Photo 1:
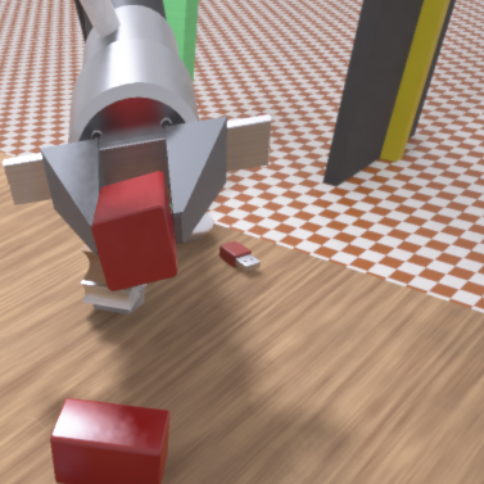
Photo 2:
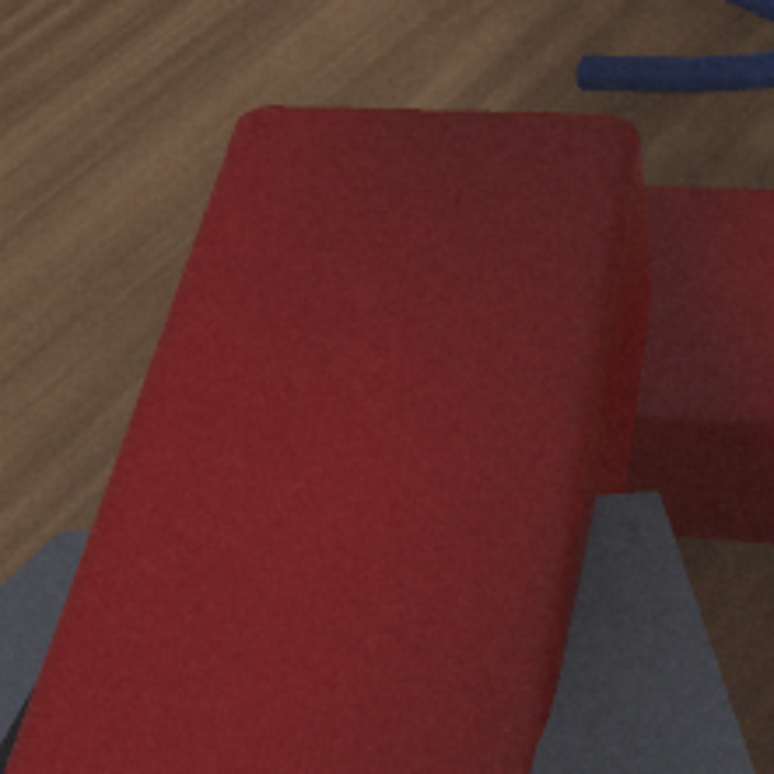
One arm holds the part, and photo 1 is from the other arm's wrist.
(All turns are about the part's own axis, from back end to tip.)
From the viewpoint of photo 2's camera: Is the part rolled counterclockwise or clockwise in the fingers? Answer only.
clockwise
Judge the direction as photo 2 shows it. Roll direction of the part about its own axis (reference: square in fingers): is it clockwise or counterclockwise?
clockwise
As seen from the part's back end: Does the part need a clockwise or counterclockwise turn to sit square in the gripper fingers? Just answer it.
counterclockwise
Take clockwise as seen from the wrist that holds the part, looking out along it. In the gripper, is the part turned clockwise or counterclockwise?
clockwise
